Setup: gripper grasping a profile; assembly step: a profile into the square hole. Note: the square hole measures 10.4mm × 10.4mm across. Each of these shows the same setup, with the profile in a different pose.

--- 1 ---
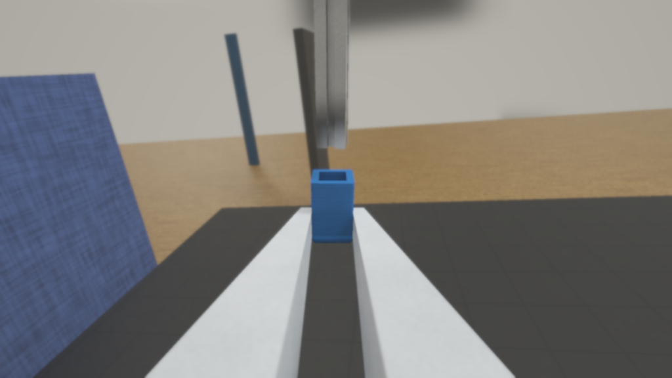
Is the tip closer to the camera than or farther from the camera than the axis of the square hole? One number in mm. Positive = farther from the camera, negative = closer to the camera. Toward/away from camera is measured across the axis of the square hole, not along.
-0.1
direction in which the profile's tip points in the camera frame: [0.00, 0.94, 0.34]

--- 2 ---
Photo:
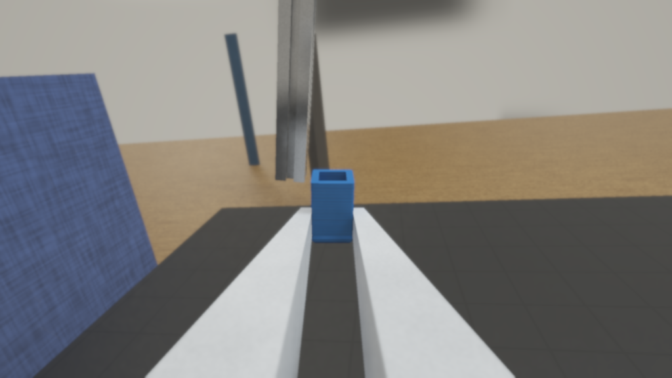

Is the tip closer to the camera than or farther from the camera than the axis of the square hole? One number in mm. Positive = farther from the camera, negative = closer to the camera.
-4.1
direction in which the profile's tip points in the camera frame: [-0.08, 0.93, 0.36]

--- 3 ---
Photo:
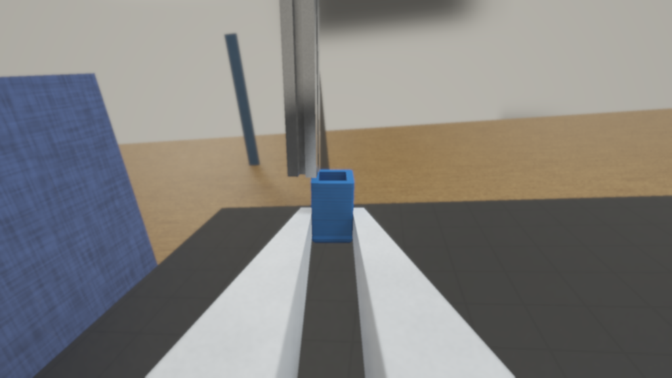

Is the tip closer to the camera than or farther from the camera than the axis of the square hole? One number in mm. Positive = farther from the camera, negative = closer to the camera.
-4.4
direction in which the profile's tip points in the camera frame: [-0.01, 0.93, 0.37]

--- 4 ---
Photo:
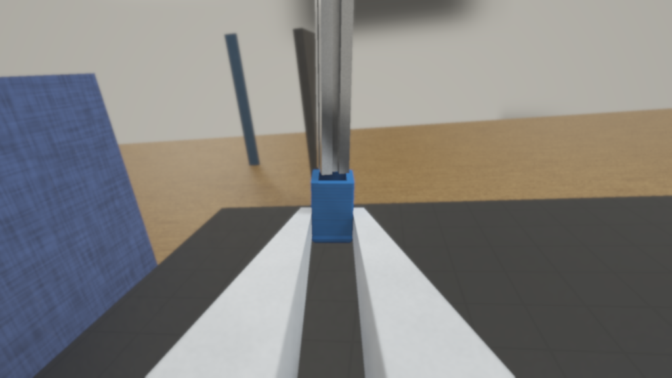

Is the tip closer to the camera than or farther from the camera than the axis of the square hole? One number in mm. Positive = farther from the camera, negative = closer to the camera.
-0.1
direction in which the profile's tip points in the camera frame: [-0.01, 0.93, 0.37]
